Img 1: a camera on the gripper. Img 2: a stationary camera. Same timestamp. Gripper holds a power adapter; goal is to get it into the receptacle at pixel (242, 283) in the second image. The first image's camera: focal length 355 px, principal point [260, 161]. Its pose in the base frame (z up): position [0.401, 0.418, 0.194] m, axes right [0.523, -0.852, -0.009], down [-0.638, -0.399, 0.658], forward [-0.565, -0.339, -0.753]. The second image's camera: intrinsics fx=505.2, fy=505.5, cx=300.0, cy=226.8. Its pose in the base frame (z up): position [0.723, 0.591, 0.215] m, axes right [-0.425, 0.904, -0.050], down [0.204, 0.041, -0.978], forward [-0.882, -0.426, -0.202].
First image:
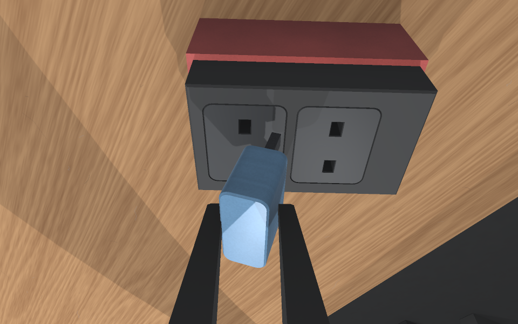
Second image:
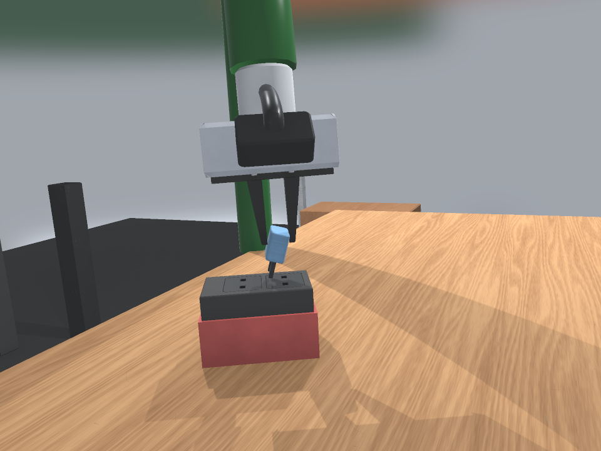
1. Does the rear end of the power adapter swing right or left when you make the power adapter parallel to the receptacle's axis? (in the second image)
Left
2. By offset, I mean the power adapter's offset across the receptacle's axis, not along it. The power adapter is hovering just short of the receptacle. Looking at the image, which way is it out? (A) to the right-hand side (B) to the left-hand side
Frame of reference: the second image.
A
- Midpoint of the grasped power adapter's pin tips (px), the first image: [275, 158]
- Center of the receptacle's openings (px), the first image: [332, 148]
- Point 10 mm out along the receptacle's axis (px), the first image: [335, 163]
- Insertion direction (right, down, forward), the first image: [0.01, -0.66, 0.75]
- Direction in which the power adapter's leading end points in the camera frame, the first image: [0.29, -0.63, 0.72]
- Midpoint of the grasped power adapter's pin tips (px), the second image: [270, 274]
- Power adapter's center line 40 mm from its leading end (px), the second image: [279, 234]
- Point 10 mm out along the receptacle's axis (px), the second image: [241, 273]
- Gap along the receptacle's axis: 7.2 mm
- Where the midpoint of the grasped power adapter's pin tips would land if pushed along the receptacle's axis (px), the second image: [270, 281]
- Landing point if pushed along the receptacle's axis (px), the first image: [274, 147]
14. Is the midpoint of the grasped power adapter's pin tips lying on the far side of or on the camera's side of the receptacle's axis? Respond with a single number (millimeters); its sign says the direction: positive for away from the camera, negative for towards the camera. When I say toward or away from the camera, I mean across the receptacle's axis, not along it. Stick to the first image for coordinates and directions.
-5.2
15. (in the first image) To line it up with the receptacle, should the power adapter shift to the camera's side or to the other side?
the other side
